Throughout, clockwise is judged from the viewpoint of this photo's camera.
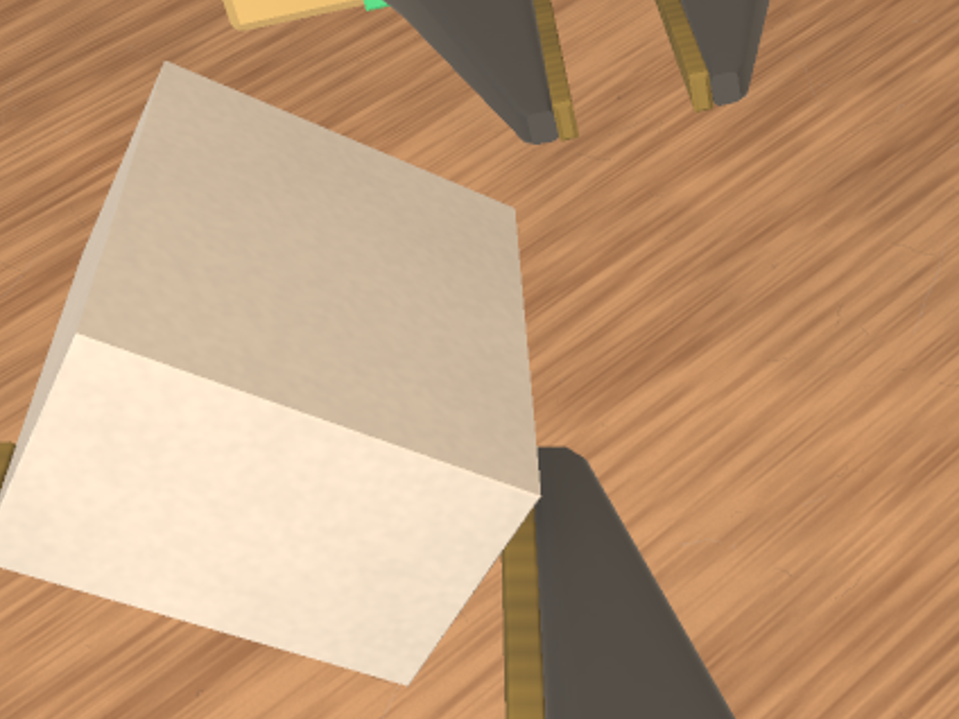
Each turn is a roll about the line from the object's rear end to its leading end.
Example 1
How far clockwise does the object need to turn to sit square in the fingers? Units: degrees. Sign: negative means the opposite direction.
-26
